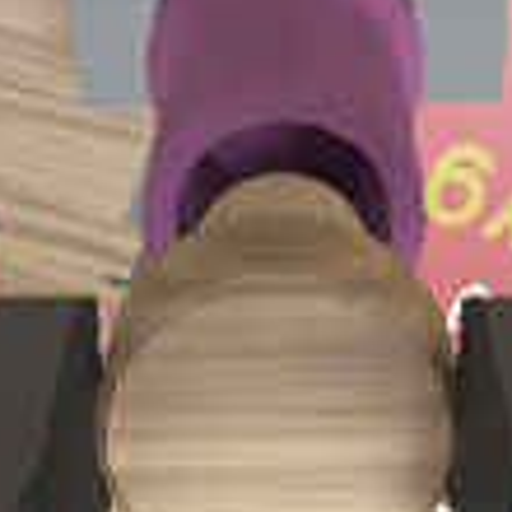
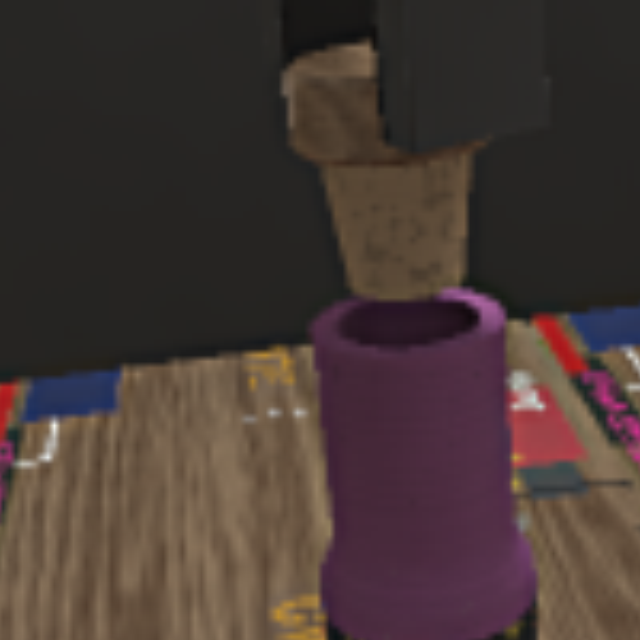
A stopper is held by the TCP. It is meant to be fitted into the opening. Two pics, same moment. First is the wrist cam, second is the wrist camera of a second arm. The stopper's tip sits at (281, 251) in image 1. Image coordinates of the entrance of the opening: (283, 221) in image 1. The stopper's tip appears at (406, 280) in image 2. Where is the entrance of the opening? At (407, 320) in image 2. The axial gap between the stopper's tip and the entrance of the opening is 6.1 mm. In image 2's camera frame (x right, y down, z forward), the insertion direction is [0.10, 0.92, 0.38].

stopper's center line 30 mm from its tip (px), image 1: (279, 426)
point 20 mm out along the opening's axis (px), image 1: (283, 322)
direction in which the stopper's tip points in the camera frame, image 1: [0.01, -0.57, 0.82]
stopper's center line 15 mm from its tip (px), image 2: (397, 179)
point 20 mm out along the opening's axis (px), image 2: (396, 187)
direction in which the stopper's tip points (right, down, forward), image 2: [0.10, 0.92, 0.38]
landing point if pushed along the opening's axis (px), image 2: (409, 320)
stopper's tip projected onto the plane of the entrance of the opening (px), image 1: (281, 223)

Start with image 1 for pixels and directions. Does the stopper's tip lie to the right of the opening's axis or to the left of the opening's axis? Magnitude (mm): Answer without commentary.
0 mm
